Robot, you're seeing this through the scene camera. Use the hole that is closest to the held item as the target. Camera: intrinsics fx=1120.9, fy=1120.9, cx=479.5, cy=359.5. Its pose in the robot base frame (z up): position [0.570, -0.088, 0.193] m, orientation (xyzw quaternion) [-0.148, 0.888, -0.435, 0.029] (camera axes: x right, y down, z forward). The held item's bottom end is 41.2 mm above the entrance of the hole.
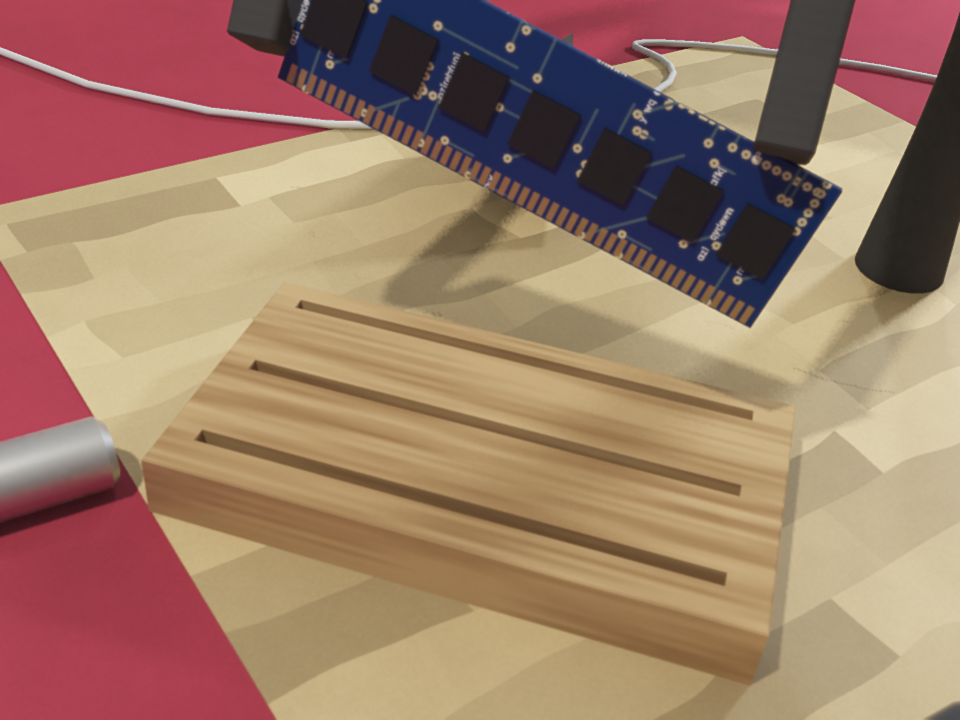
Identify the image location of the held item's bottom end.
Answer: (513,201)
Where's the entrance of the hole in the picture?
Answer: (516,357)
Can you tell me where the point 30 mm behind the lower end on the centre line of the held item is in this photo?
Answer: (585,55)
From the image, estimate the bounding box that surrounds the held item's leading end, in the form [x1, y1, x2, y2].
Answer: [289, 82, 738, 322]
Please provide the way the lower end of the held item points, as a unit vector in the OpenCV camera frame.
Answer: [-0.39, 0.76, 0.53]
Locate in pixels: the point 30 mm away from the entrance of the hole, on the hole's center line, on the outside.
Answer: (531,237)
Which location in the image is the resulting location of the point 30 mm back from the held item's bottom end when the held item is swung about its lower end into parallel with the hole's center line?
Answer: (530,46)
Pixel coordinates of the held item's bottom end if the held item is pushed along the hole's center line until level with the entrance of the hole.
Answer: (494,374)
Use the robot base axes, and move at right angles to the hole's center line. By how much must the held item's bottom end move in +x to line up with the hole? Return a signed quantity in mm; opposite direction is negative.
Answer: -2.8
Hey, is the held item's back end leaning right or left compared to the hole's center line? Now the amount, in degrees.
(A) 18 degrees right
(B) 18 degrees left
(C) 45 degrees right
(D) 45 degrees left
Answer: A
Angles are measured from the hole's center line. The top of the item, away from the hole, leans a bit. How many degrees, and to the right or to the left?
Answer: 18° to the right
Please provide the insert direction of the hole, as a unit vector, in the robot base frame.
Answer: [0.00, 0.00, -1.00]
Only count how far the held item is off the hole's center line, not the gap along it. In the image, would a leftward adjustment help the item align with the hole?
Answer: No
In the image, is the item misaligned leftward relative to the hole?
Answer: Yes
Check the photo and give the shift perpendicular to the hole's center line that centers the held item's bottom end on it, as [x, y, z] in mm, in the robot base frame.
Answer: [-2.8, -7.3, 0.0]
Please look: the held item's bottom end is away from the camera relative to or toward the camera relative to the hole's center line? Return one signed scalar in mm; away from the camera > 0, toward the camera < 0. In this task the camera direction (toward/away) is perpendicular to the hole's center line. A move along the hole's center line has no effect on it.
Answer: -6.6
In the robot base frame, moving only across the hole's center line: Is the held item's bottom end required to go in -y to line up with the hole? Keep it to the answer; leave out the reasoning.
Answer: Yes
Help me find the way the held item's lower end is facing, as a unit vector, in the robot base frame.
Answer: [0.29, 0.15, -0.95]
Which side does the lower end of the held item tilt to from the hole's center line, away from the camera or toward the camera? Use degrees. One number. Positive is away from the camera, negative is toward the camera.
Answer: -5
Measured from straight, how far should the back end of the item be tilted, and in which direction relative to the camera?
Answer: 5°, toward the camera
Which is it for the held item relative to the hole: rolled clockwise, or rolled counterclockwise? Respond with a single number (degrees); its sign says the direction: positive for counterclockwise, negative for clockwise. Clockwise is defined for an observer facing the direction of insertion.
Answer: -1
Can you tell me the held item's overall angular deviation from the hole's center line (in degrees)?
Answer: 19 degrees
